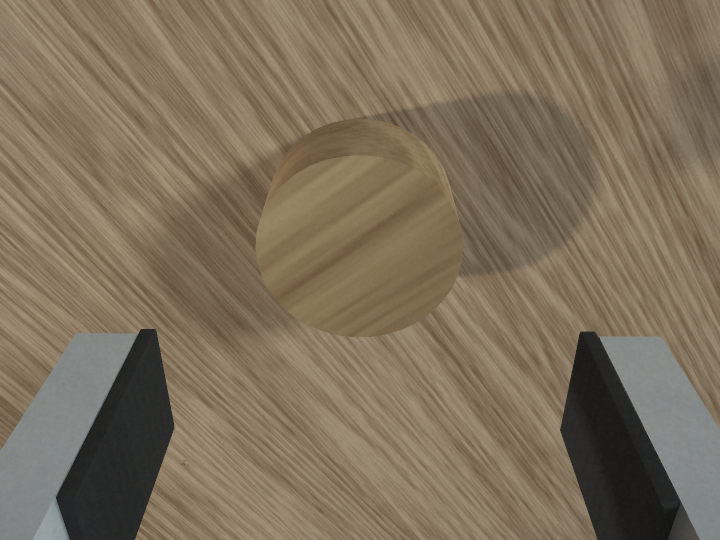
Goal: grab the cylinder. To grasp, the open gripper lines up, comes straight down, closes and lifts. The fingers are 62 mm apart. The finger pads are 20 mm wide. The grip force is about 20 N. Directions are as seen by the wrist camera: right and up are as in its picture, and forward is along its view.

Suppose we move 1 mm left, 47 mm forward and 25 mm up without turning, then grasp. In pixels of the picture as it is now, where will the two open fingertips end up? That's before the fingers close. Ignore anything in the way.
[221, 234] and [497, 235]

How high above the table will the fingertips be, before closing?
19 mm

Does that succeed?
Yes
